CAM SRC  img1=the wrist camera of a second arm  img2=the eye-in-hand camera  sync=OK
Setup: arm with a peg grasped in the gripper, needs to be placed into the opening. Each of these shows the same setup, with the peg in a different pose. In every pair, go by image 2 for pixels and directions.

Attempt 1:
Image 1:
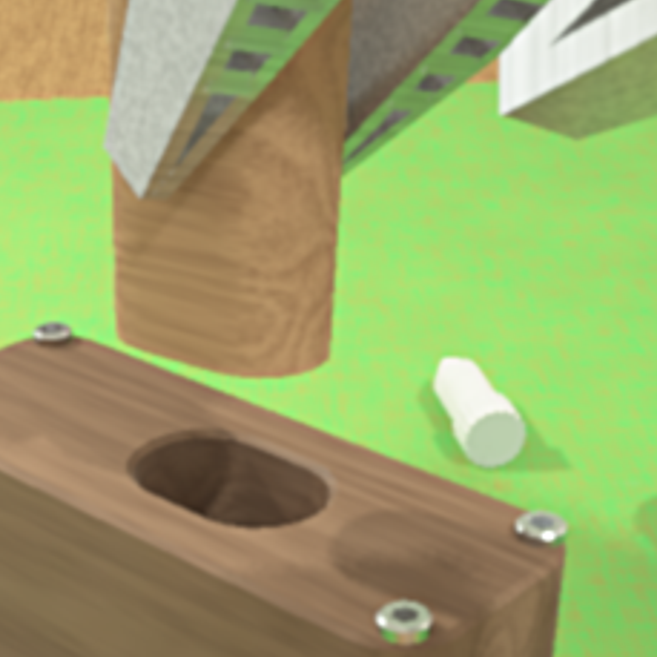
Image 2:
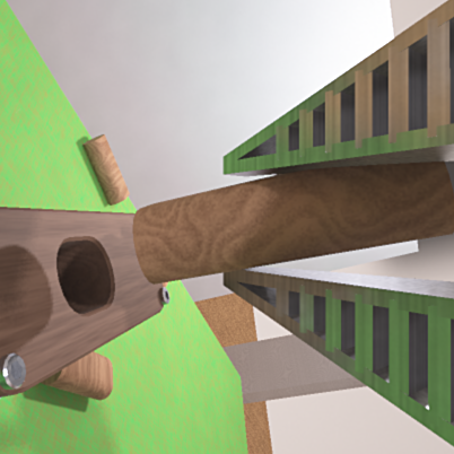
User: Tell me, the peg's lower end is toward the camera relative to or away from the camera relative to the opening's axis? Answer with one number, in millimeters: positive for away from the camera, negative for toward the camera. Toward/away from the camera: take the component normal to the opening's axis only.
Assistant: -2.7
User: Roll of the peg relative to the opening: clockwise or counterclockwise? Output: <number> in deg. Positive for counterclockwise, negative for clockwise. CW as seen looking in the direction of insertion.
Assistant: 8
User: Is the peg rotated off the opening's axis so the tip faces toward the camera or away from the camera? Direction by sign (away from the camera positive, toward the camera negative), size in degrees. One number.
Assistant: 0
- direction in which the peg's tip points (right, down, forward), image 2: [-0.91, 0.21, 0.35]

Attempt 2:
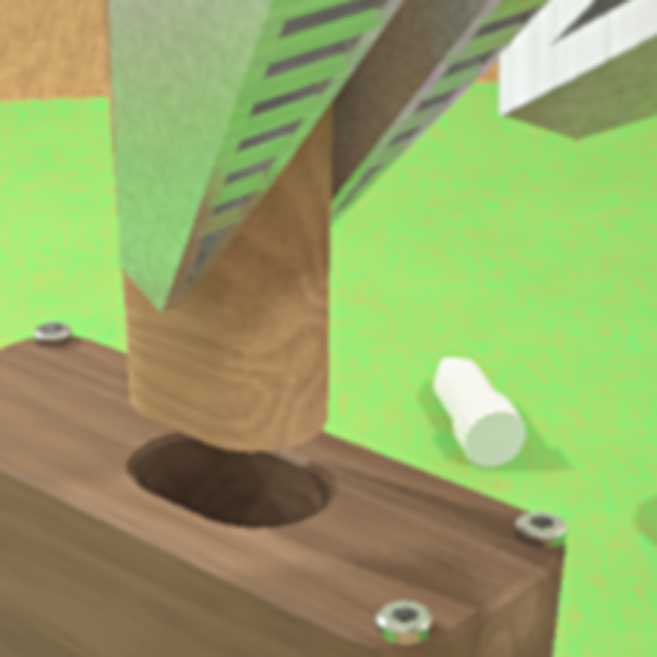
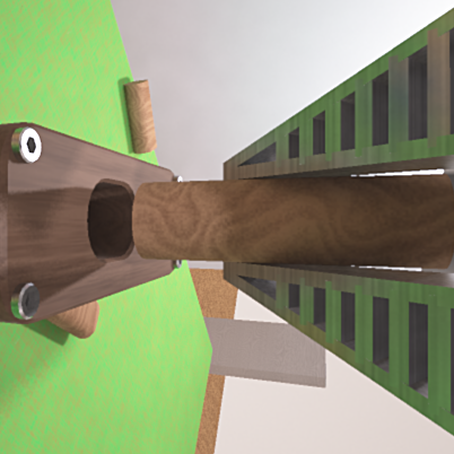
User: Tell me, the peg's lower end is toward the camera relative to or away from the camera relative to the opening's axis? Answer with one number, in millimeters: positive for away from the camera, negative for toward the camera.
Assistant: 0.0
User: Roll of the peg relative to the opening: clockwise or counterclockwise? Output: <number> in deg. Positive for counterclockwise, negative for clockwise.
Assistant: 0
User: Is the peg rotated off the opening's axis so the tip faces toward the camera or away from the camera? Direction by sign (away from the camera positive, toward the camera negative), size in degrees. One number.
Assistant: 0
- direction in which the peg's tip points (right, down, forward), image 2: [-0.93, 0.00, 0.37]

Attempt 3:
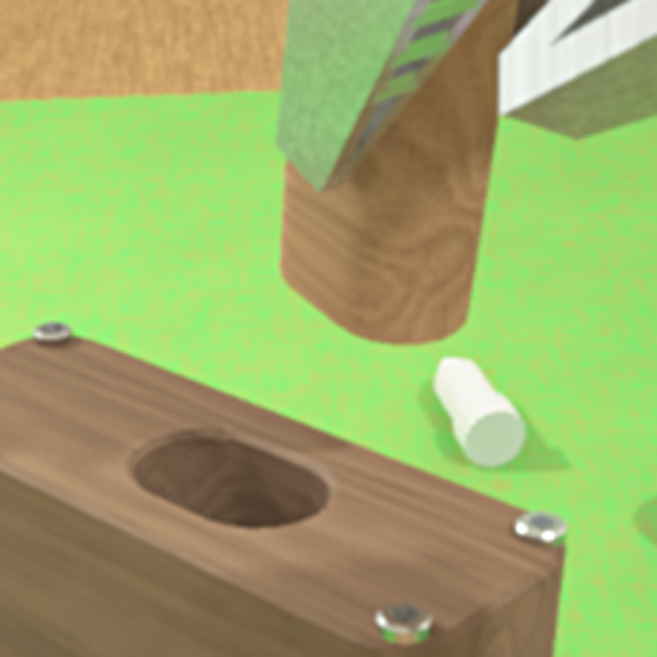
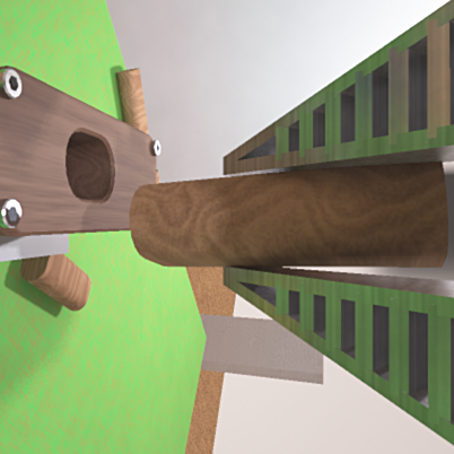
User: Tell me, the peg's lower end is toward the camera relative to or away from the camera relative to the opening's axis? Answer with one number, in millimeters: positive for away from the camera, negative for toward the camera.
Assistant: -11.7
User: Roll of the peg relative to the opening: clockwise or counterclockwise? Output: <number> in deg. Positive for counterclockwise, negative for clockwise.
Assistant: -15
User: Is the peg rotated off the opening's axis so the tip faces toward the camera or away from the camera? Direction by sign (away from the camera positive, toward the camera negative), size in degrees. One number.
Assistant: 7
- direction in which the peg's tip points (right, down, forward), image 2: [-0.88, 0.05, 0.48]
